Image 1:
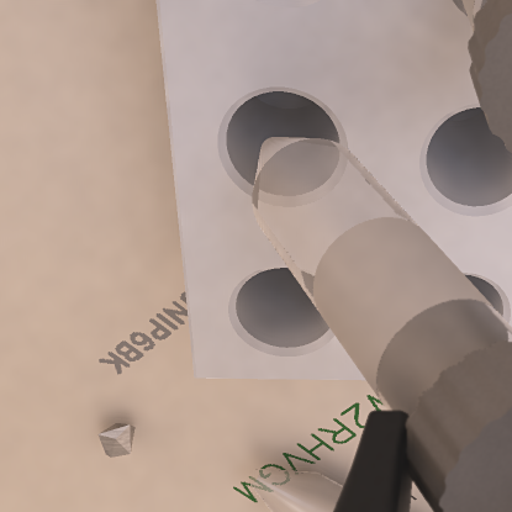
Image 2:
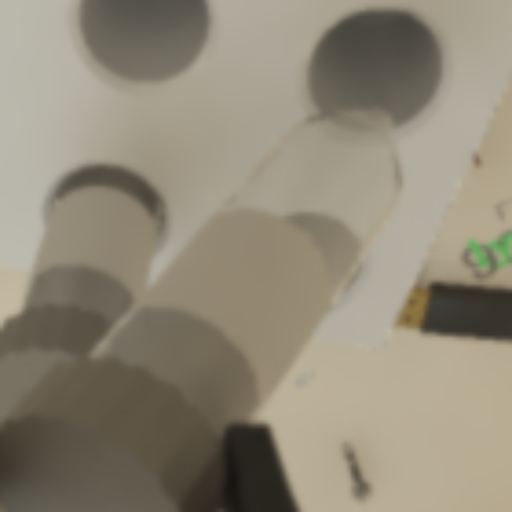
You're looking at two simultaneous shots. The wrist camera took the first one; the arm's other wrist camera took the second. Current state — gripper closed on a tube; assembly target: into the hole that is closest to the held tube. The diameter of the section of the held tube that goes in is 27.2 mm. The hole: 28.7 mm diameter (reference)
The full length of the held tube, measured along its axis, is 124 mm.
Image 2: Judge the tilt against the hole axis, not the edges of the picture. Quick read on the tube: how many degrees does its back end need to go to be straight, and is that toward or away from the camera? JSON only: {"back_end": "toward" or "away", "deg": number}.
{"back_end": "away", "deg": 4.8}

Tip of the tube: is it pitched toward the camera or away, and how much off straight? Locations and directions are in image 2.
Away, 4.8°

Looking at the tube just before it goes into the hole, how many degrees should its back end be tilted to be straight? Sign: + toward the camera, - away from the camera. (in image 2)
-4.8°

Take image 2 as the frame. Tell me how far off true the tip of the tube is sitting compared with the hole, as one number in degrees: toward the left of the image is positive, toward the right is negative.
-19.7°

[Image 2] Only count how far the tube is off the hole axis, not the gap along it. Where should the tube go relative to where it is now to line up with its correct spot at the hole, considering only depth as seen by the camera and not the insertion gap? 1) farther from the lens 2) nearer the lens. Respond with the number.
2

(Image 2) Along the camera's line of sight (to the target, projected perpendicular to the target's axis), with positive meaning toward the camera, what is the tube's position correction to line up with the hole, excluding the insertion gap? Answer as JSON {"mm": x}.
{"mm": 5}
